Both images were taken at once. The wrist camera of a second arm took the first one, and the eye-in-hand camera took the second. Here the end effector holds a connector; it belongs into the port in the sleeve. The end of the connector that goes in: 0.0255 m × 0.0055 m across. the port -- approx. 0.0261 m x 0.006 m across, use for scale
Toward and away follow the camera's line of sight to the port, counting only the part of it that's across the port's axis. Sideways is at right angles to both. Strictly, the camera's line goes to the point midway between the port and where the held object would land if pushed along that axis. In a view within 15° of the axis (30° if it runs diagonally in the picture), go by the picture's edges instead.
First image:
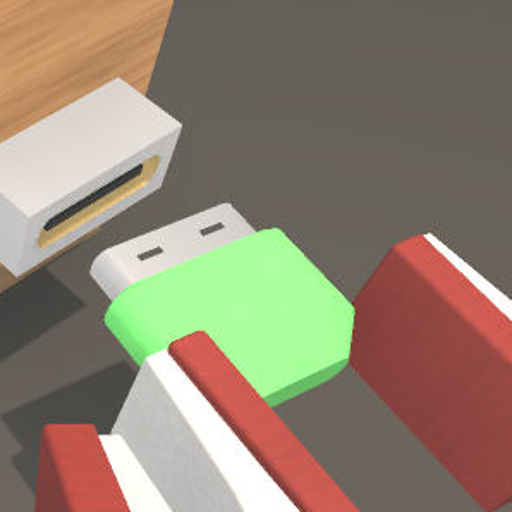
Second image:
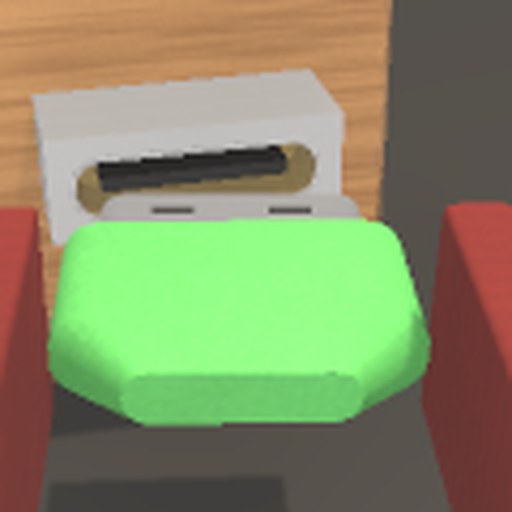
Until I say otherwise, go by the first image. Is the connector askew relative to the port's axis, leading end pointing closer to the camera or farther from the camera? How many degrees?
farther, 7 deg

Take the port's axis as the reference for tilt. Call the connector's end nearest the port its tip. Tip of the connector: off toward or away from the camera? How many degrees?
Away, 7°
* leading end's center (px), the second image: [229, 218]
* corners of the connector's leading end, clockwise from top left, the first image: [95, 252], [234, 197], [220, 225], [86, 279]

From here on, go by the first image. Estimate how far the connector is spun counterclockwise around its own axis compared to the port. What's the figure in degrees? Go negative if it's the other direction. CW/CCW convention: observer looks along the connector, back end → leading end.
-1
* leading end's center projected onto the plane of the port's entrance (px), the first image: [106, 193]
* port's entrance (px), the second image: [197, 179]
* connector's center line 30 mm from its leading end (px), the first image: [291, 387]
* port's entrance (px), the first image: [99, 201]

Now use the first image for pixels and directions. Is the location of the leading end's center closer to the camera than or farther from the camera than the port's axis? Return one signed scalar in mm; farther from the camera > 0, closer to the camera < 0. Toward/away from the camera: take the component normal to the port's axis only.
0
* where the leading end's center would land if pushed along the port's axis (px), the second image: [207, 171]
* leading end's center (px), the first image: [160, 238]
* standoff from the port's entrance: 11 mm
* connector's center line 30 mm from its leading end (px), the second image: [242, 394]
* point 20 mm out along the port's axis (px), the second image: [238, 267]

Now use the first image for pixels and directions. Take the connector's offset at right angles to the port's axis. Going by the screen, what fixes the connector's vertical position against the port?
Bring it lower
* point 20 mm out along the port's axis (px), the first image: [197, 280]
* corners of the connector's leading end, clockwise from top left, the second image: [100, 194], [359, 192], [355, 241], [103, 243]
